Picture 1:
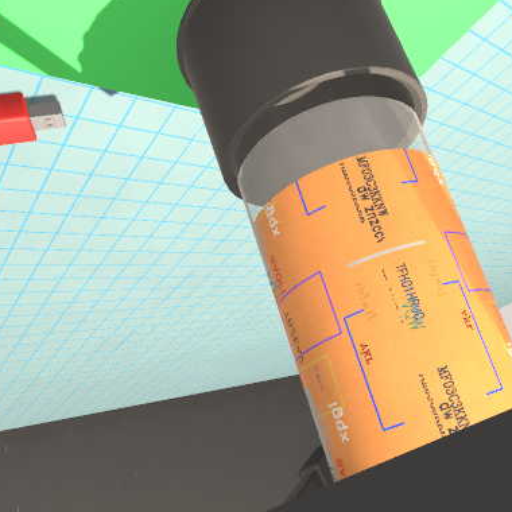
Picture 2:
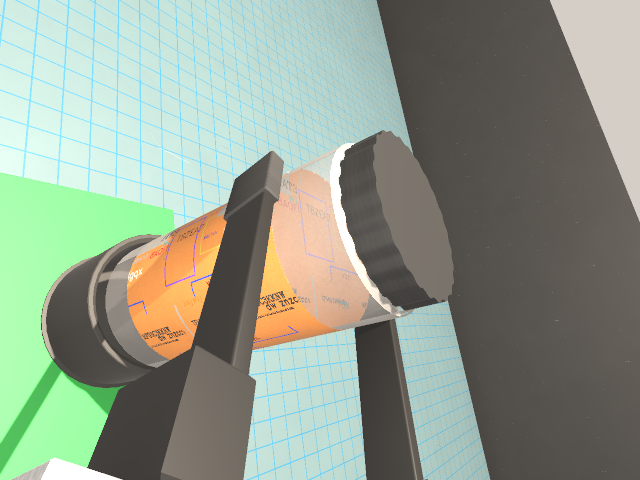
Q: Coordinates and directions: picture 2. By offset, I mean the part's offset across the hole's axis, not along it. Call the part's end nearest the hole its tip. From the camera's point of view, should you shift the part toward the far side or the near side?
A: The far side
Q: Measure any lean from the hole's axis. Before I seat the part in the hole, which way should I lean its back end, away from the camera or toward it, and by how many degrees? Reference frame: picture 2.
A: Toward the camera, by 3.1 degrees.
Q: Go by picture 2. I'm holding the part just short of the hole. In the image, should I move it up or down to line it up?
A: up
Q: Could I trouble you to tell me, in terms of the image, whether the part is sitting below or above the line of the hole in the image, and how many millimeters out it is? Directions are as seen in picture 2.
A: Below, 2 mm
